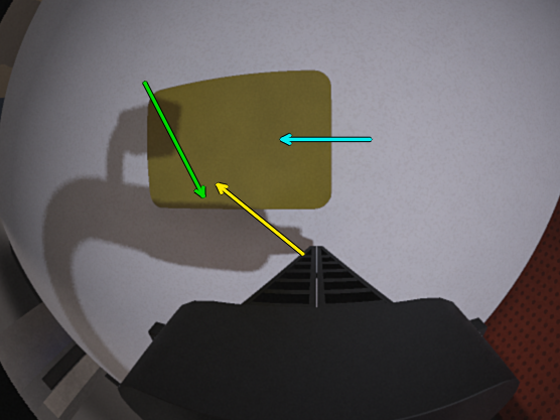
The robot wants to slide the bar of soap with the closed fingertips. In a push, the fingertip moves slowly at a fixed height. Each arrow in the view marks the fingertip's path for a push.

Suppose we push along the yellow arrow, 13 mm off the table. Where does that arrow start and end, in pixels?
From [302, 253] to [217, 184]

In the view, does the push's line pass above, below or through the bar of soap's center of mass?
Below it

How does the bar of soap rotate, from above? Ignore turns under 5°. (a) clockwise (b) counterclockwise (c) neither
a
